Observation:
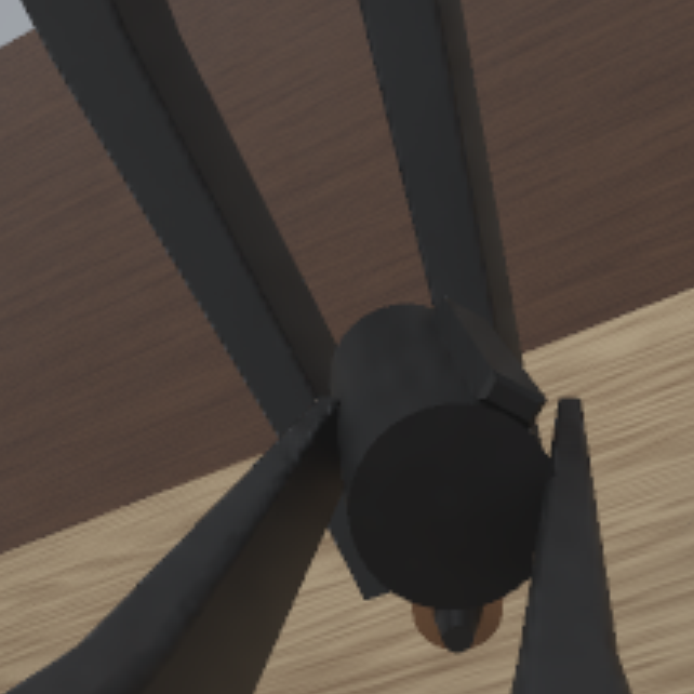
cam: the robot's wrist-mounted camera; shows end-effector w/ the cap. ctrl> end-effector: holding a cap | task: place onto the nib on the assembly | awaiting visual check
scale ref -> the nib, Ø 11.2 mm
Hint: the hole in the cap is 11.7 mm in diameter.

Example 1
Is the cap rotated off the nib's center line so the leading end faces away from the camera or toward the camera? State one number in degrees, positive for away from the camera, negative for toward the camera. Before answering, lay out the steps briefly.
Leading end at (406, 378)
50 mm back along its center line: (451, 496)
If it were straight, that would be at (392, 622)
The difference has a component of 119.0 px toward the camera
At about 12.06 px/mm, that's 119.0 / 12.06 = 9.9 mm
Its back end leans asin(9.9 / 50) = 11° that way, so its leading end points away from the camera
Answer: 11

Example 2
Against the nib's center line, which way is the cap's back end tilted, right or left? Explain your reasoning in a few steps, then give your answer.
Leading end at (406, 378)
50 mm back along its center line: (451, 496)
If it were straight, that would be at (392, 622)
The difference has a component of 57.2 px right
At about 13.56 px/mm, that's 57.2 / 13.56 = 4.2 mm
Its back end leans asin(4.2 / 50) = 5° that way, so its leading end points left
Answer: right

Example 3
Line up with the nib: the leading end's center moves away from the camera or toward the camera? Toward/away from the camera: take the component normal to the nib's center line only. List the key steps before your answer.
Leading end at (406, 378), nib at (458, 639)
Gap along the axis ≈ 2.3 mm
Pushed straight on, it lands at (406, 370)
Its miss has a component of 268.4 px toward the camera
Scale that way ≈ 8.62 px/mm
Offset = 268.4 / 8.62 = 31.1 mm
Answer: away

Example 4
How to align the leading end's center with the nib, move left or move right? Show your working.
Leading end at (406, 378), nib at (458, 639)
Gap along the axis ≈ 2.3 mm
Pushed straight on, it lands at (406, 370)
Its miss has a component of 55.9 px left
Scale that way ≈ 9.58 px/mm
Offset = 55.9 / 9.58 = 5.8 mm
Answer: right

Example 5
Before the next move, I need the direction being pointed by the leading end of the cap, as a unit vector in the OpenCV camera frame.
[-0.17, -0.19, 0.97]

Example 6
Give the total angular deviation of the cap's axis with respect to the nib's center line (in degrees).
12 degrees
